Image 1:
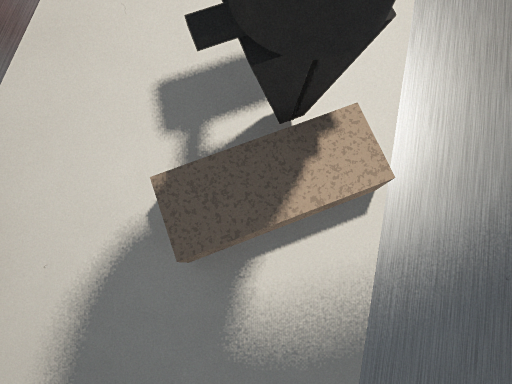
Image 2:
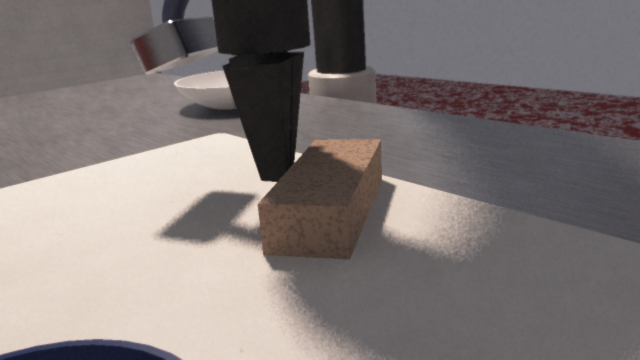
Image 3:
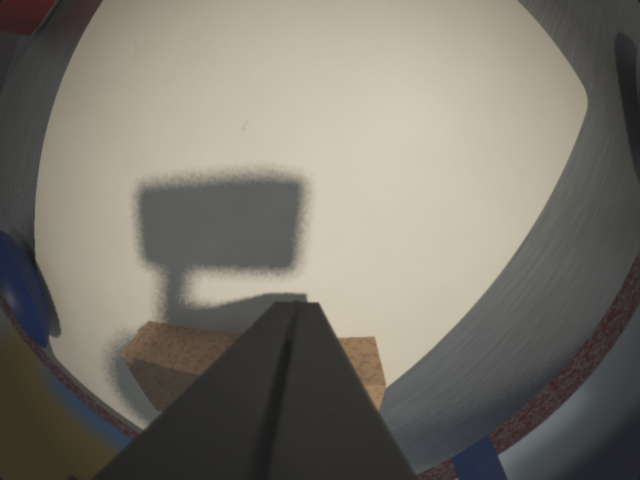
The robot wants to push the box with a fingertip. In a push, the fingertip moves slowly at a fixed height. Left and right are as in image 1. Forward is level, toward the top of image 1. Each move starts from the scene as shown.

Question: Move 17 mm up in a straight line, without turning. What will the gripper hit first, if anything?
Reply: Nothing

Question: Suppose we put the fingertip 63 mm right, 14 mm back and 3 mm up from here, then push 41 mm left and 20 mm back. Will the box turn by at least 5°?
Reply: No

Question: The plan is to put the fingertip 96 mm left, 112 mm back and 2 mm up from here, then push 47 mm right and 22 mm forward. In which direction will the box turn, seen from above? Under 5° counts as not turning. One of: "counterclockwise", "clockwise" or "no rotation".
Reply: no rotation

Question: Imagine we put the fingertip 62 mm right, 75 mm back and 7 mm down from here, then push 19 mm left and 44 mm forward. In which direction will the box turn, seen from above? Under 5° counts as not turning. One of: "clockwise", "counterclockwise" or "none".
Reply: counterclockwise

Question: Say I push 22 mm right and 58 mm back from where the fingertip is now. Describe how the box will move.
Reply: It slides, and turns clockwise by about 45° (seen from above).

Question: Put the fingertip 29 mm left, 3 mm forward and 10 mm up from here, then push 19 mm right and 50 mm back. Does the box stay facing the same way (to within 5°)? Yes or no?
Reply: Yes

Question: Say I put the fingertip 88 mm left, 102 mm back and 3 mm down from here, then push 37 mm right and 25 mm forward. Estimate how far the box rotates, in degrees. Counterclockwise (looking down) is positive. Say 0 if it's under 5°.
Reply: 0

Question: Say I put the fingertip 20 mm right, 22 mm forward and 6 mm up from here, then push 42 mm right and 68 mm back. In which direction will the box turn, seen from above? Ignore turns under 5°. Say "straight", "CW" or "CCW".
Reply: CW

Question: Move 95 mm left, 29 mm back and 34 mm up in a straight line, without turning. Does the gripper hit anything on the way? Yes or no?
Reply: No

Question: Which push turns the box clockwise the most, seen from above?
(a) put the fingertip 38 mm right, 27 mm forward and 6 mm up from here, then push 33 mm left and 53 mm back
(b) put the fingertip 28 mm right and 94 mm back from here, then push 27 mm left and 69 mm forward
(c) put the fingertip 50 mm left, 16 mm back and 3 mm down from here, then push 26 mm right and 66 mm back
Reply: (a)

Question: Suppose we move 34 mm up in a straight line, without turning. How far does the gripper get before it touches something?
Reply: All the way

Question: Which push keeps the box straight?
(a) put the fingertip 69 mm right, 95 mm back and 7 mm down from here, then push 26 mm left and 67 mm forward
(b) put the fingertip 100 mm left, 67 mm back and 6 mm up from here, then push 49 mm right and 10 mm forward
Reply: (b)
